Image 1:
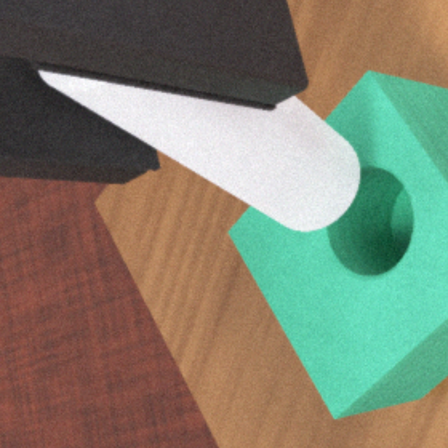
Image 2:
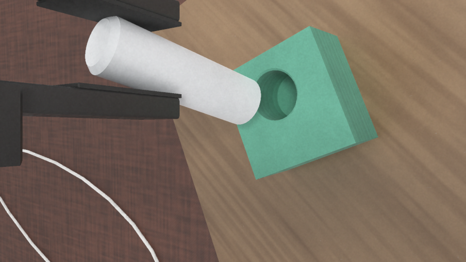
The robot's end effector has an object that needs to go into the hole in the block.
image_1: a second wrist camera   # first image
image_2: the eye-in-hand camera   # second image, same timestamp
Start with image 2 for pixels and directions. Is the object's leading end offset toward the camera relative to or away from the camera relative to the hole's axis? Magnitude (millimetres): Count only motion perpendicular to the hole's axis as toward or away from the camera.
7.7 mm away

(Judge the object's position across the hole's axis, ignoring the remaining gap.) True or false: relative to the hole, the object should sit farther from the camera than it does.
False

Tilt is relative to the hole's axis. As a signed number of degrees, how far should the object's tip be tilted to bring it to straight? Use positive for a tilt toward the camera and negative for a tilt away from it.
-12.5°

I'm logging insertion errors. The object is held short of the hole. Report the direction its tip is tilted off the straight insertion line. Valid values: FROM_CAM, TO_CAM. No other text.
TO_CAM
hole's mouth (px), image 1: x=365, y=221
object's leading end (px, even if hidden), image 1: x=317, y=184
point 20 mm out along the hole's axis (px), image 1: x=292, y=219
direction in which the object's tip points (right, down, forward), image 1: [0.40, 0.27, 0.87]
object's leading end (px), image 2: x=246, y=102
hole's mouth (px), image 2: x=273, y=95
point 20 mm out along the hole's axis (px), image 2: x=246, y=94
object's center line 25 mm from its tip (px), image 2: x=198, y=83
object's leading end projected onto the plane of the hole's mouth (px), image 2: x=256, y=102
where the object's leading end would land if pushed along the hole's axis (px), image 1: x=344, y=186

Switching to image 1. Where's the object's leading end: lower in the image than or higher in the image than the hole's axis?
higher

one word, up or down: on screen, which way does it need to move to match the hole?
down

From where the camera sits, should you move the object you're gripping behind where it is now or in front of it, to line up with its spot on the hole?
In front
